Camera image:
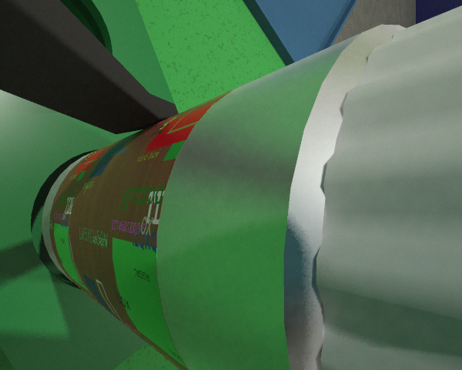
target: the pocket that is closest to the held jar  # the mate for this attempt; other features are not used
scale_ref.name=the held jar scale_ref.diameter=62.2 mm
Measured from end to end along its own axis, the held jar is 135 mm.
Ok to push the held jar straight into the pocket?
Yes. It's lined up and straight, so guide it straight in.
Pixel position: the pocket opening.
(116, 219)
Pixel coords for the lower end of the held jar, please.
(124, 218)
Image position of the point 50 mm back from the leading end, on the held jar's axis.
(181, 224)
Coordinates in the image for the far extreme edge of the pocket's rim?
(178, 225)
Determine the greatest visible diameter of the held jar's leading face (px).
138 px
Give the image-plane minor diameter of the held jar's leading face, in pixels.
130 px
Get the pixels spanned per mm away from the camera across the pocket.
2.2
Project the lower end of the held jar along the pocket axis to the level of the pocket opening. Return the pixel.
(117, 217)
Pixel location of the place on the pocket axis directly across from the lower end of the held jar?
(123, 220)
